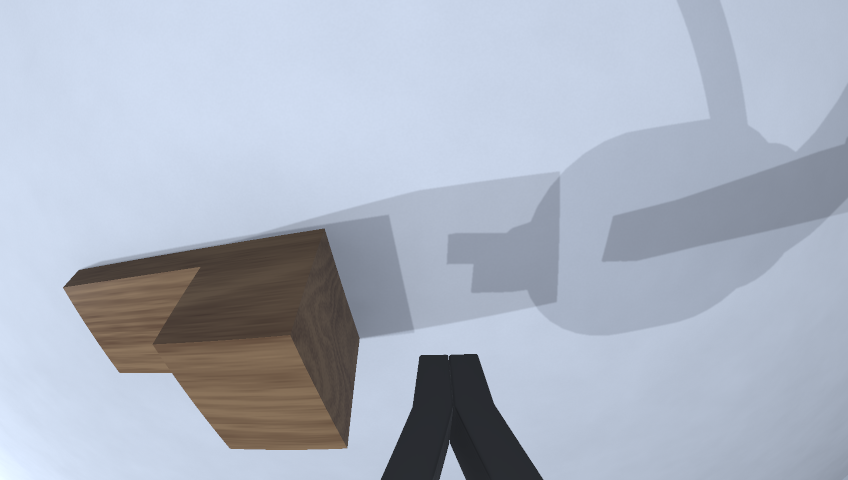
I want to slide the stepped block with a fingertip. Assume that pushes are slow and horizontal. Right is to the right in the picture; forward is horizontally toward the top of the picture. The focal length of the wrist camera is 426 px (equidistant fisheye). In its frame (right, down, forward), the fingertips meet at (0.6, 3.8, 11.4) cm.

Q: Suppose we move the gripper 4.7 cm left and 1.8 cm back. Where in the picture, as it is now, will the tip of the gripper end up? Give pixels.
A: (295, 412)

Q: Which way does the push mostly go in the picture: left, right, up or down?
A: left

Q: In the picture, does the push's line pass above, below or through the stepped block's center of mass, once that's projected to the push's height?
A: Below it

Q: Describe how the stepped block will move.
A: It slides, and turns clockwise by about 10° (seen from above).

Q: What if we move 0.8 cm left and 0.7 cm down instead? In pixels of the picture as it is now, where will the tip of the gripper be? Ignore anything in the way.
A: (419, 358)

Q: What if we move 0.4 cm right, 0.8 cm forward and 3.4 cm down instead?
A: (451, 281)

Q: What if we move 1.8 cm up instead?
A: (451, 429)
